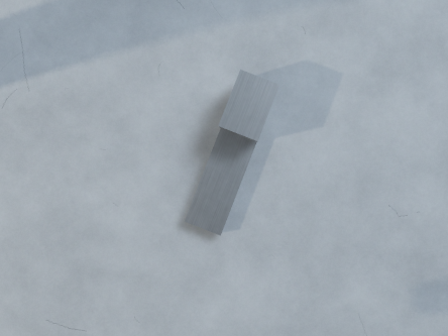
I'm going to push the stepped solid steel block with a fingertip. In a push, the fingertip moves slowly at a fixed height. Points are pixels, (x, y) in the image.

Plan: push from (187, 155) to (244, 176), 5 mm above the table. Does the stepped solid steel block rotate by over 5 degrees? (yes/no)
yes

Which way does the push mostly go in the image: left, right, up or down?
right
